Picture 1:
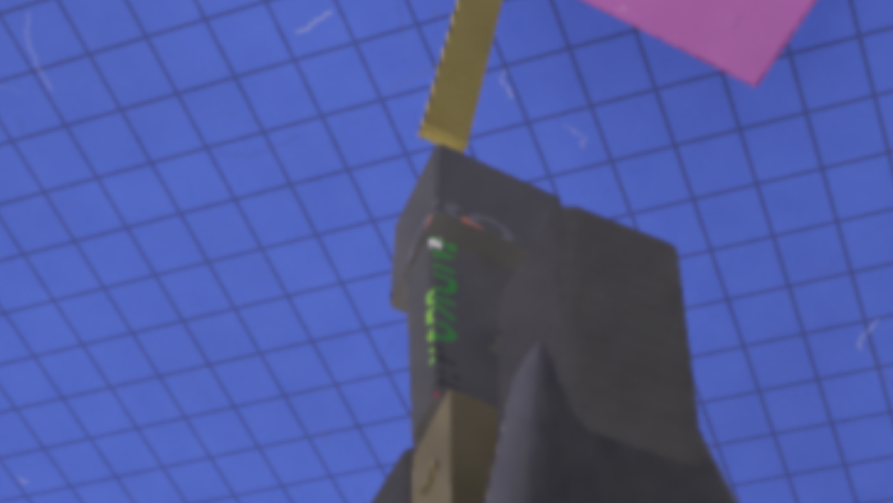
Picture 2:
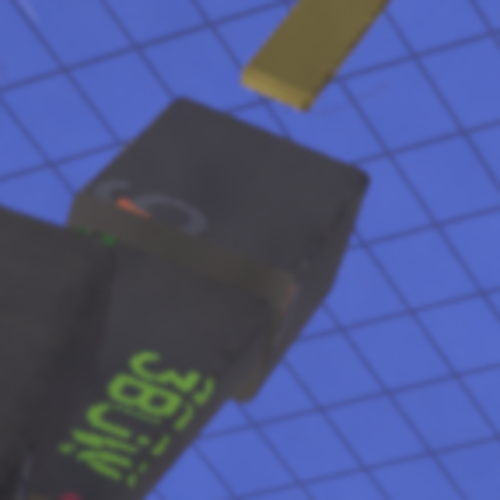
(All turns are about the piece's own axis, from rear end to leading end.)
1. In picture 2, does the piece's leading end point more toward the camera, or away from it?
away
